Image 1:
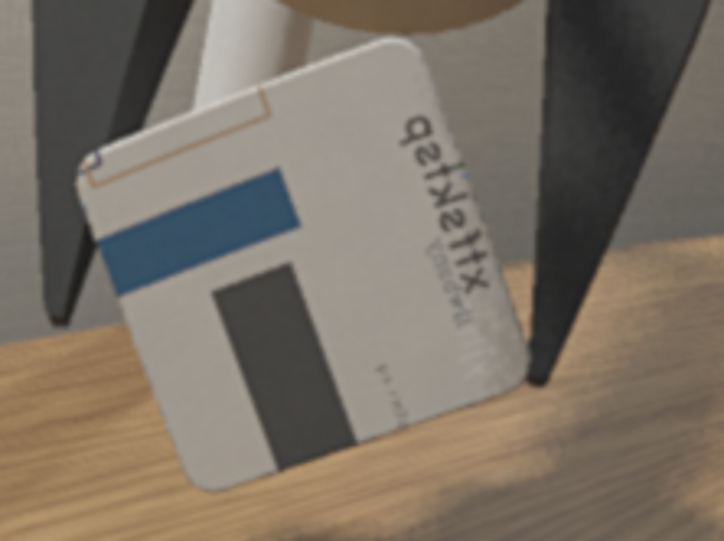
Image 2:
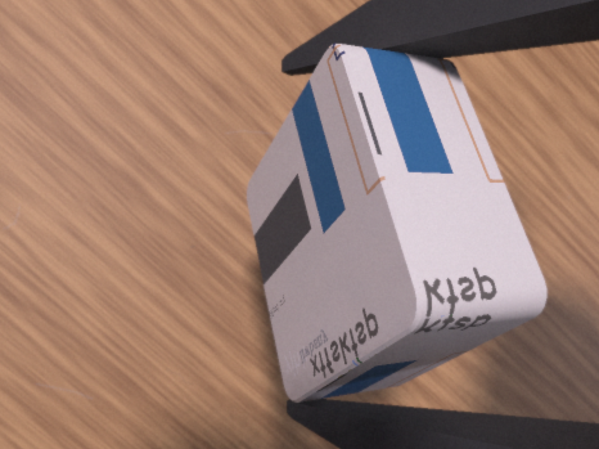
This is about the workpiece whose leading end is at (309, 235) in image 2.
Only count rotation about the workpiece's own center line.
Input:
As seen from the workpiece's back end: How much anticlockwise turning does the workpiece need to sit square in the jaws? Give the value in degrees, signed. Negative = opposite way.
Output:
27
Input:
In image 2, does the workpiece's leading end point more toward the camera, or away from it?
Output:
toward
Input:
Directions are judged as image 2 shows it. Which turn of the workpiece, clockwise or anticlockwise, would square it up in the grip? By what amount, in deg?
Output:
27 degrees clockwise
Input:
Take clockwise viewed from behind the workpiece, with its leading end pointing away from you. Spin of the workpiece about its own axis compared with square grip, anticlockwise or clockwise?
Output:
clockwise
